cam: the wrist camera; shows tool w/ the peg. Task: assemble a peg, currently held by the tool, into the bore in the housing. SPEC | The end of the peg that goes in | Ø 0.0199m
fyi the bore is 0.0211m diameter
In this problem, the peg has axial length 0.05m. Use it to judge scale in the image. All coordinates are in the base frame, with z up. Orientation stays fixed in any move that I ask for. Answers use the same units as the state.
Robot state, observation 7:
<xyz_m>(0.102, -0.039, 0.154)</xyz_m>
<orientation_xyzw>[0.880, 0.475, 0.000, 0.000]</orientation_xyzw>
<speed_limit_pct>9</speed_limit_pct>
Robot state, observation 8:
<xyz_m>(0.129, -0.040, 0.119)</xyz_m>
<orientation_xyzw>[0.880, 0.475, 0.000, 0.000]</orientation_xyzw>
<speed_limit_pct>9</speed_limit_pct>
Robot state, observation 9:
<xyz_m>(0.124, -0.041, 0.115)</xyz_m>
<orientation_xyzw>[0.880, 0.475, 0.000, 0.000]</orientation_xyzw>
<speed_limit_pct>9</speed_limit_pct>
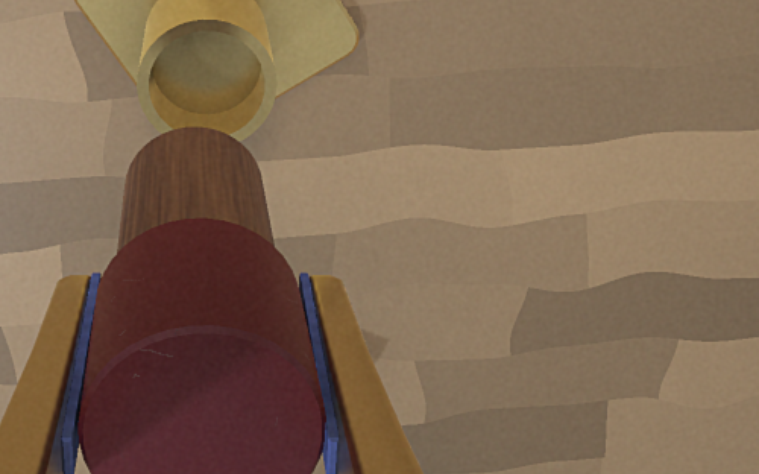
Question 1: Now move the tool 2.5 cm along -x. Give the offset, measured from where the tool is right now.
(-0.025, 0.000, 0.000)
